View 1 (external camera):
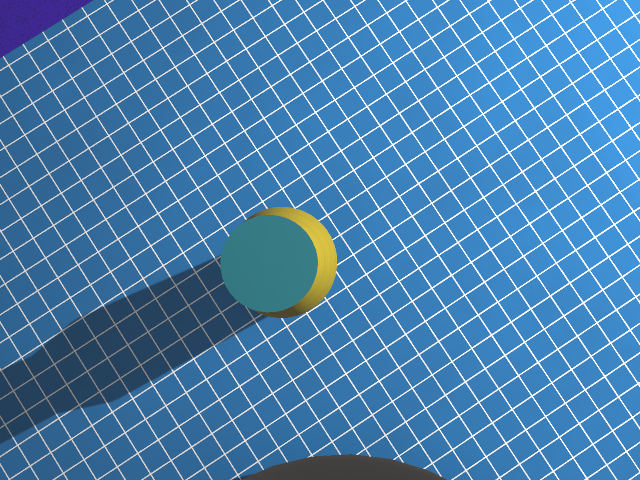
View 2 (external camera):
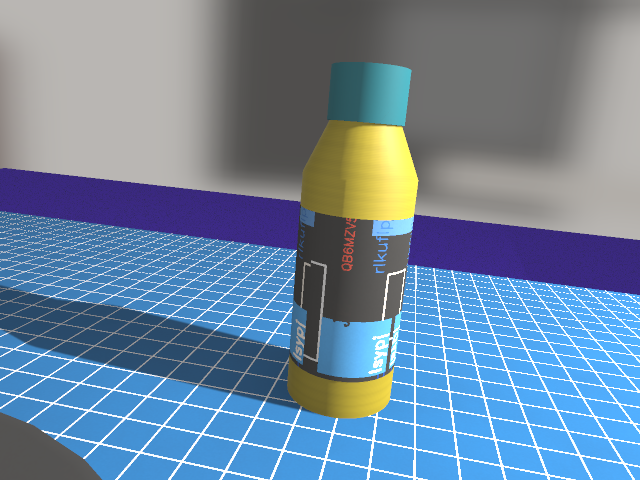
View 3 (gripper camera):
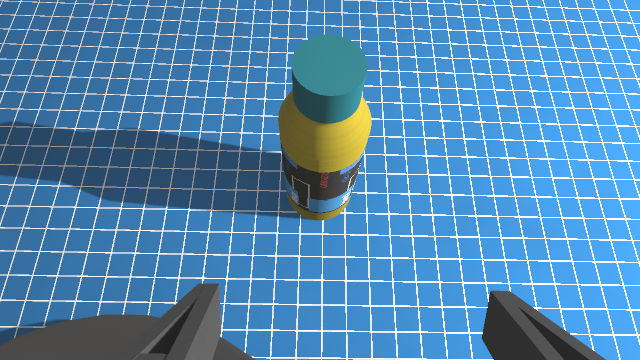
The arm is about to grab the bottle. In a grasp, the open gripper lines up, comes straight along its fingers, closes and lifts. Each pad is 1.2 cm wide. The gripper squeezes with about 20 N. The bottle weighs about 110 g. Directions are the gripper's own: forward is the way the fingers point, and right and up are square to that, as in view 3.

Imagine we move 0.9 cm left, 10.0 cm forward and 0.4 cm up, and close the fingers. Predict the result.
It slips out as the fingers close.

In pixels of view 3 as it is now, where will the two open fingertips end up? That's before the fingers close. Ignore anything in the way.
(251, 166) and (376, 170)

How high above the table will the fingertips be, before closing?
8.1 cm
